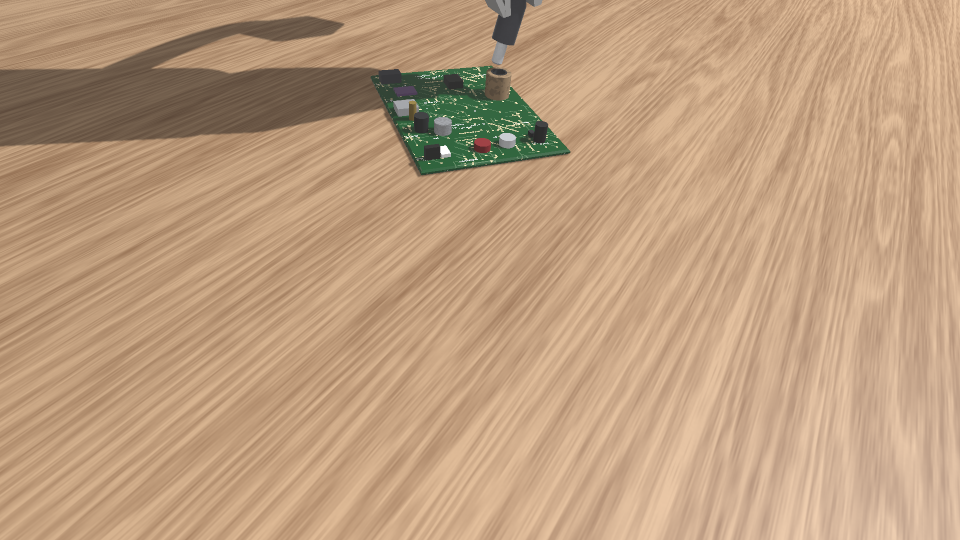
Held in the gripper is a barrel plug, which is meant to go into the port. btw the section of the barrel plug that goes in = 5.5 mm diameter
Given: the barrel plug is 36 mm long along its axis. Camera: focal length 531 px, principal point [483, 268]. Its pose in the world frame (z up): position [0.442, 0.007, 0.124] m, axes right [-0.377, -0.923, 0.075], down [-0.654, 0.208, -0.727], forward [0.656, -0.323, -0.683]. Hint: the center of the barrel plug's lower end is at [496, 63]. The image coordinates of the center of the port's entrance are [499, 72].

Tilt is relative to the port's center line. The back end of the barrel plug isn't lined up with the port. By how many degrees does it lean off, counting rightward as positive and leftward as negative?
+12°
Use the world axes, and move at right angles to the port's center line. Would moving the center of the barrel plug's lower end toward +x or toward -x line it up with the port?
-x
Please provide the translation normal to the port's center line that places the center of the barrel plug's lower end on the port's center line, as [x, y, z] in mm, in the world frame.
[-3.5, -0.4, 0.0]
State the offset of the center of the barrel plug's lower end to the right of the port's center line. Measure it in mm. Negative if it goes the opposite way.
-2
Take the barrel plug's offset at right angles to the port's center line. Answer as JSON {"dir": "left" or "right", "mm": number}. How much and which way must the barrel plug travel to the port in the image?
{"dir": "right", "mm": 2}
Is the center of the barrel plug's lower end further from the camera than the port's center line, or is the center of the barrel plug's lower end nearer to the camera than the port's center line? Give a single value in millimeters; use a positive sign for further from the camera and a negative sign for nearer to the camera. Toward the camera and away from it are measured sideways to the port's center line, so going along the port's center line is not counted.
3
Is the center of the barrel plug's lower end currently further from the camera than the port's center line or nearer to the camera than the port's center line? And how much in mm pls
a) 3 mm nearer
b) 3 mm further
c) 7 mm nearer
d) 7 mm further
b
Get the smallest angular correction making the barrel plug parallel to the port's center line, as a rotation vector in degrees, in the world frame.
[-14, -2, 0]
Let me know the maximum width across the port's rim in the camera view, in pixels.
12 px
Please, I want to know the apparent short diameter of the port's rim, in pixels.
5 px
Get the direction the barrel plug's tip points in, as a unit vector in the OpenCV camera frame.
[-0.29, 0.78, 0.56]
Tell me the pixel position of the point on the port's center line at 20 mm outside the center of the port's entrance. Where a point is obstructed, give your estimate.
[503, 30]
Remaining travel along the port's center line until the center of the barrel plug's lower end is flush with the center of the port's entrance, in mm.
3 mm
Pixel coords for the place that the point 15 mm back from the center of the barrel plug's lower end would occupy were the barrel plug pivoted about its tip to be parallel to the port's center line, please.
[499, 32]
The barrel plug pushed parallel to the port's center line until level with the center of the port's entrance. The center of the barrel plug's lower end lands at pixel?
[495, 69]
